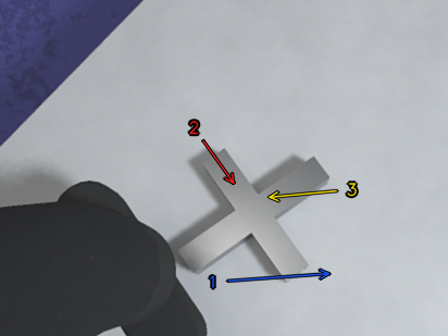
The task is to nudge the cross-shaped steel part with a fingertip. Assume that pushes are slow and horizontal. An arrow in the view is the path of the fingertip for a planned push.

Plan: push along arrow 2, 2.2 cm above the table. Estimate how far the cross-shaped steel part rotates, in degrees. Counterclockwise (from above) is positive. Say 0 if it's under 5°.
0
